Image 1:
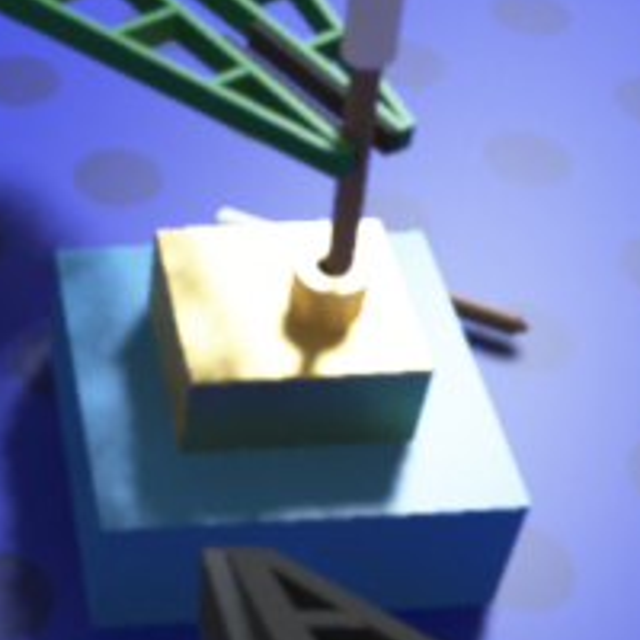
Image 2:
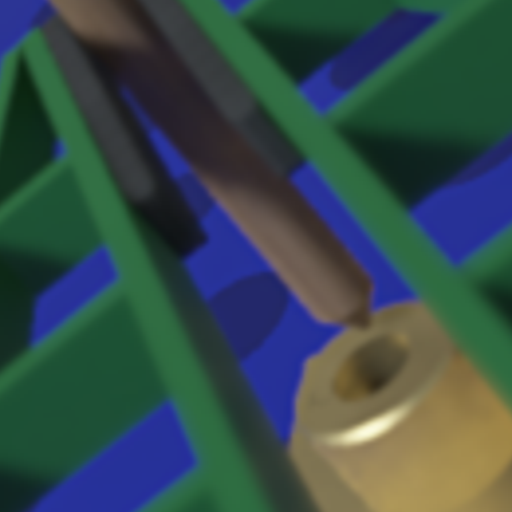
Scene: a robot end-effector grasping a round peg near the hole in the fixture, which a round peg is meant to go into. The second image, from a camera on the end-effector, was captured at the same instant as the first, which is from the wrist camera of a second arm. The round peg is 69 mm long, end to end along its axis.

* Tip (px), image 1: (338, 275)
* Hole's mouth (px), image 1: (333, 266)
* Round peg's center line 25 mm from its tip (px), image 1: (354, 159)
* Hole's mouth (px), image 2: (370, 367)
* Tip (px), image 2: (366, 325)
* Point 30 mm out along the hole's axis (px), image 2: (95, 66)
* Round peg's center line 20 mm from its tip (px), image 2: (201, 126)
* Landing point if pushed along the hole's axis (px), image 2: (375, 335)
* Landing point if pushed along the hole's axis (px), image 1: (337, 280)
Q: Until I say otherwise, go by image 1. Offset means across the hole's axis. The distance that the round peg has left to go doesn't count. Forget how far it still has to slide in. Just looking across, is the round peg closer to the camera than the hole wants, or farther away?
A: closer
